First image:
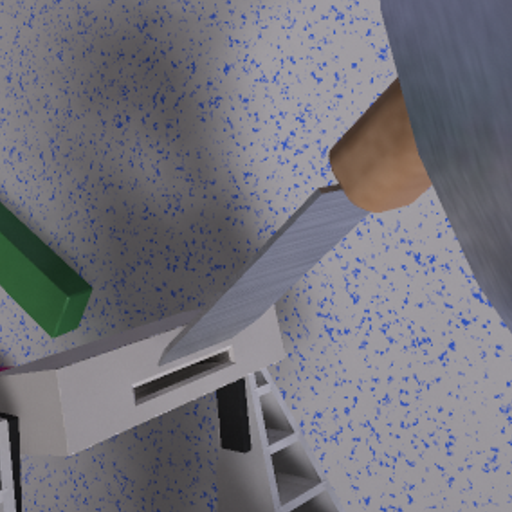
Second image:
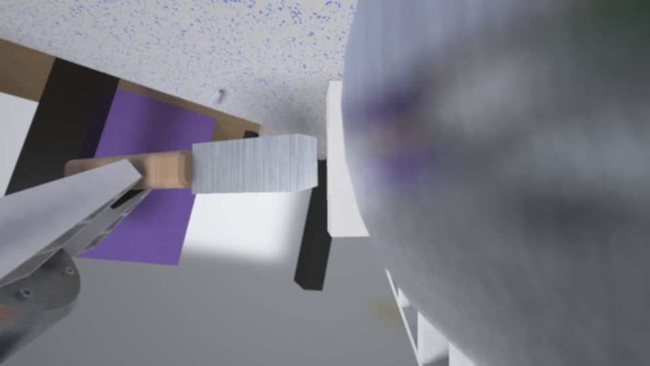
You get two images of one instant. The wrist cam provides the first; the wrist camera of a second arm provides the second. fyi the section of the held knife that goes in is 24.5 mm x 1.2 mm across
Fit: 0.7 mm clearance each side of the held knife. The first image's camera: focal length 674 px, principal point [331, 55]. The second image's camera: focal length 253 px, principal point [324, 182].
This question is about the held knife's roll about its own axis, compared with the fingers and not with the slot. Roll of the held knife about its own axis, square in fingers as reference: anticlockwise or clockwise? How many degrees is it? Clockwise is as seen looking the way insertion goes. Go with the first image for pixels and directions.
0 deg
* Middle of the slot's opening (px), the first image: [187, 373]
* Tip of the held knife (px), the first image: [196, 350]
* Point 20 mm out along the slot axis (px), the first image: [243, 367]
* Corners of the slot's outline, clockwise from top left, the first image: [135, 387], [230, 349], [232, 360], [138, 400]
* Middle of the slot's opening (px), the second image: [329, 160]
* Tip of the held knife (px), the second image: [317, 161]
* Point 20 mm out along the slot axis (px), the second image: [278, 160]
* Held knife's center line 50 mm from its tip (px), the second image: [217, 167]
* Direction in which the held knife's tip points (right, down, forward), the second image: [0.95, -0.03, -0.31]
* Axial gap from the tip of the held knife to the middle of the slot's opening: 4.5 mm
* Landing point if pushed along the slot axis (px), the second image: [328, 161]
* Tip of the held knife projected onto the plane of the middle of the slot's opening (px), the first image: [184, 352]
